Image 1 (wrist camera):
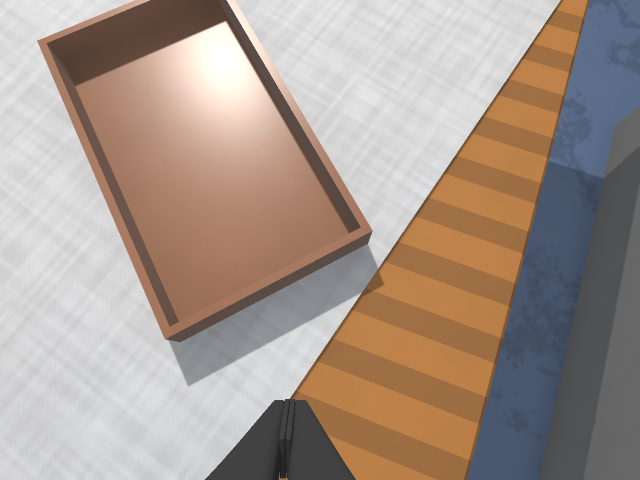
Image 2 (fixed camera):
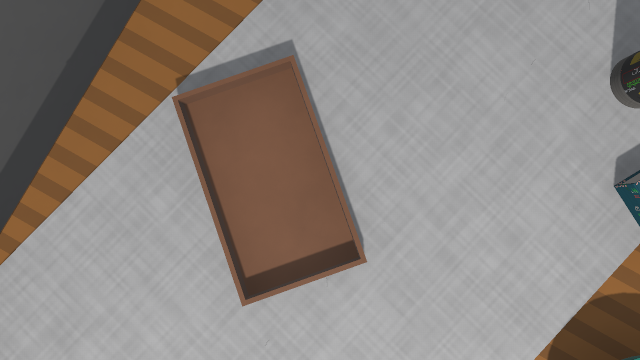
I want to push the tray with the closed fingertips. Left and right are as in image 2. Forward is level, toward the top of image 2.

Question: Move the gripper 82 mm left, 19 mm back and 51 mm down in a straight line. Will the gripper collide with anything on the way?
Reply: No.
